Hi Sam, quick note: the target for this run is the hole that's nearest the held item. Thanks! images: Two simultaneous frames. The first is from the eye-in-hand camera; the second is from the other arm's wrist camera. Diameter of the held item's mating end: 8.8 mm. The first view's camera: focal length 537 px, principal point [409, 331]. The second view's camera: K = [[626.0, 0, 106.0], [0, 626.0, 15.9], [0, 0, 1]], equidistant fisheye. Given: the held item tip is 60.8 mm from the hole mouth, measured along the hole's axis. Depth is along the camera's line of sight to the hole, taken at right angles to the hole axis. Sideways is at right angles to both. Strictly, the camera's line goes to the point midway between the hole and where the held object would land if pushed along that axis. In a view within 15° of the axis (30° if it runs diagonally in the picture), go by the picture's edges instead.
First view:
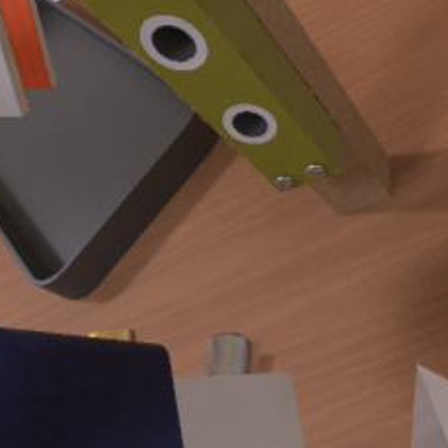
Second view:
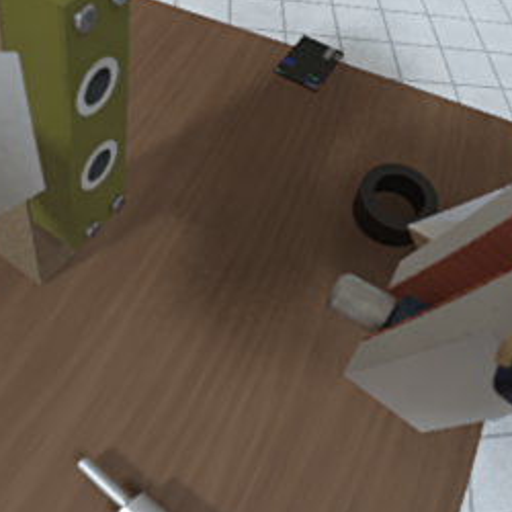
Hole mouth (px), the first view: [250, 124]
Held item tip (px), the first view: [231, 337]
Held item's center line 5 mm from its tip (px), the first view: [229, 360]
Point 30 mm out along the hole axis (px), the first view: [245, 221]
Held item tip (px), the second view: [333, 288]
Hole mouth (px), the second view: [99, 165]
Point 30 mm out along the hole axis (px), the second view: [206, 228]
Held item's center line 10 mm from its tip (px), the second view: [374, 311]
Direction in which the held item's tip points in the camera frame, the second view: [-0.77, -0.39, 0.51]
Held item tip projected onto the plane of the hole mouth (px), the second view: [99, 157]
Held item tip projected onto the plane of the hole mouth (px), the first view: [243, 116]

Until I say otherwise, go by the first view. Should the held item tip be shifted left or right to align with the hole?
Right

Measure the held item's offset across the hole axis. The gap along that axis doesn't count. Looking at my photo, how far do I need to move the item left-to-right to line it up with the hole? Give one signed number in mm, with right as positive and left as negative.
+2 mm

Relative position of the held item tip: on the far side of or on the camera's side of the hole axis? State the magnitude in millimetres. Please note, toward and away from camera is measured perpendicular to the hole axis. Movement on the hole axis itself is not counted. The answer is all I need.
2 mm to the camera's side

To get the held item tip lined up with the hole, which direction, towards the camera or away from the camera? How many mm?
2 mm away

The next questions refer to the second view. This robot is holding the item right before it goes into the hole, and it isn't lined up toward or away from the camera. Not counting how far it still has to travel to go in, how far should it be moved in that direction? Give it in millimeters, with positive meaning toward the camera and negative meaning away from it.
-2 mm

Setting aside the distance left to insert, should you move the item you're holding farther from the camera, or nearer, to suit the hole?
Farther
